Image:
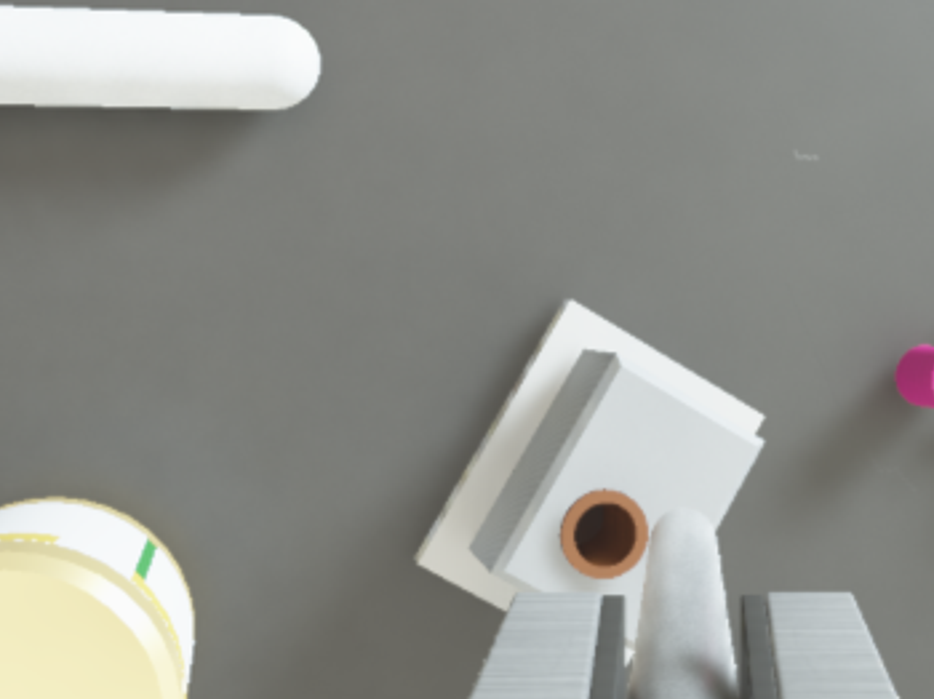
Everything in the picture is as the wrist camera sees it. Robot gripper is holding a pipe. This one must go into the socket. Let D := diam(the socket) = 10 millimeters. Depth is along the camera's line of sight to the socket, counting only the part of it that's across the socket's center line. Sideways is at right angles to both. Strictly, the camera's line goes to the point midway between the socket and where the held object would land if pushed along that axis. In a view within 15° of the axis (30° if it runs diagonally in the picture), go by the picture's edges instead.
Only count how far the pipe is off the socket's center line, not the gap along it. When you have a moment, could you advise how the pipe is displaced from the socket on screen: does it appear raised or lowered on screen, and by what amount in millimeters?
Raised, 4.8 mm
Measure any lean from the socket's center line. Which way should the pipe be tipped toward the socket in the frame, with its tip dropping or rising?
dropping
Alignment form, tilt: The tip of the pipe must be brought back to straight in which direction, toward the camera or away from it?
The tip must be brought back 13.8° toward the camera.
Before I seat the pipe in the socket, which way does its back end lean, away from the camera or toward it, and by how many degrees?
Toward the camera, by 13.8 degrees.
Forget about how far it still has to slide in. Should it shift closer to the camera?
Yes
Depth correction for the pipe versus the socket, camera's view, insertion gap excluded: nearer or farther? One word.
nearer
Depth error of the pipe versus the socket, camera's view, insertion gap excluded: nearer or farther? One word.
farther
